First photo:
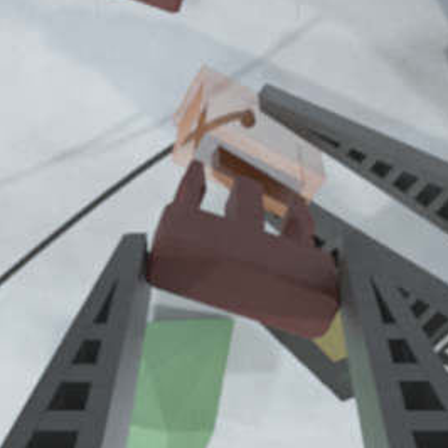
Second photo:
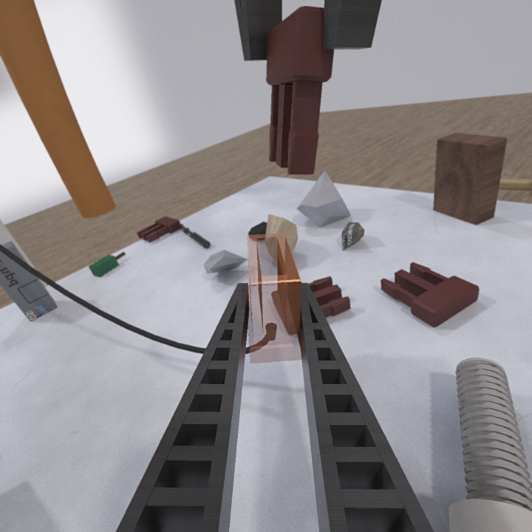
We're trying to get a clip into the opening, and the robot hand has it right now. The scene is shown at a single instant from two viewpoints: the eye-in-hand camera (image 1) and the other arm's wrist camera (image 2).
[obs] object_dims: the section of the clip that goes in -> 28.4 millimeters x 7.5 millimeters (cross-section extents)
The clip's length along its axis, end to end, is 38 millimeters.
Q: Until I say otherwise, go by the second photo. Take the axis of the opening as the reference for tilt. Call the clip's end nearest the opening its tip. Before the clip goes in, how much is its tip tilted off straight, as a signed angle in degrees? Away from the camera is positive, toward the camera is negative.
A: -2°

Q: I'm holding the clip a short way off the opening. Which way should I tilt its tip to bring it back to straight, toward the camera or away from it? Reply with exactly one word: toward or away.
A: away

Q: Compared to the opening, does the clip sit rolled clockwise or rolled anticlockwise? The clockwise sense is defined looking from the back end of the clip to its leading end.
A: anticlockwise

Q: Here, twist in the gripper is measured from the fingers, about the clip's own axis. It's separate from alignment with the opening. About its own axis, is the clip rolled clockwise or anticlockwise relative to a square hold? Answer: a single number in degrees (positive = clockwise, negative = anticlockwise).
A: 21

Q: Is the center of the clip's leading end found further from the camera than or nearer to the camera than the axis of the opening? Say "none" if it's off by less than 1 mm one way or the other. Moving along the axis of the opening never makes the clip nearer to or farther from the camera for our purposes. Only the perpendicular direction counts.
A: further

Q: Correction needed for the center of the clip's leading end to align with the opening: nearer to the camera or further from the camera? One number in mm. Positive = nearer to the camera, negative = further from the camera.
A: 6.7

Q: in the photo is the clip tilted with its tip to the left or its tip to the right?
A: left

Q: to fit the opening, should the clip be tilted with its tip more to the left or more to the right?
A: right
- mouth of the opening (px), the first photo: (249, 171)
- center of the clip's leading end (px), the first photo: (243, 193)
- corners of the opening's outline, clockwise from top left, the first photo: (206, 131), (307, 183), (290, 208), (190, 158)
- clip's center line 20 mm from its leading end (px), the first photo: (243, 239)
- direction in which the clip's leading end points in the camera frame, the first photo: [0.02, -0.41, 0.91]
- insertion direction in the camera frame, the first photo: [0.02, -0.46, 0.89]
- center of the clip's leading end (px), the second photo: (289, 166)
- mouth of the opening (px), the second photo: (270, 254)
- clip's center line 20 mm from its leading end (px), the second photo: (293, 96)
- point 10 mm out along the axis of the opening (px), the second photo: (270, 227)
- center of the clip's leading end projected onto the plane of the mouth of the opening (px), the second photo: (287, 246)
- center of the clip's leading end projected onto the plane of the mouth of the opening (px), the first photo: (242, 138)
